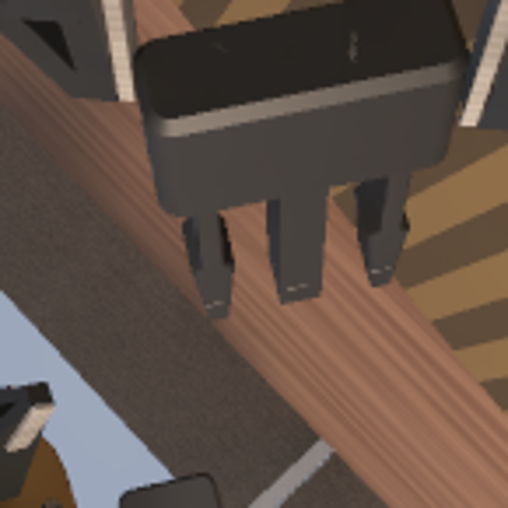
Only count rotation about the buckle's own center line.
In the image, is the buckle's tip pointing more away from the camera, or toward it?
away
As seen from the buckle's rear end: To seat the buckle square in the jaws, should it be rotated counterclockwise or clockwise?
clockwise
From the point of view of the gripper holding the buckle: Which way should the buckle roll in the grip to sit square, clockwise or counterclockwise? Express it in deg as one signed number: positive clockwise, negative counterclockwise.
17.1
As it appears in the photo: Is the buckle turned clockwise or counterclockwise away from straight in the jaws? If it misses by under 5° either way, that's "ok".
counterclockwise
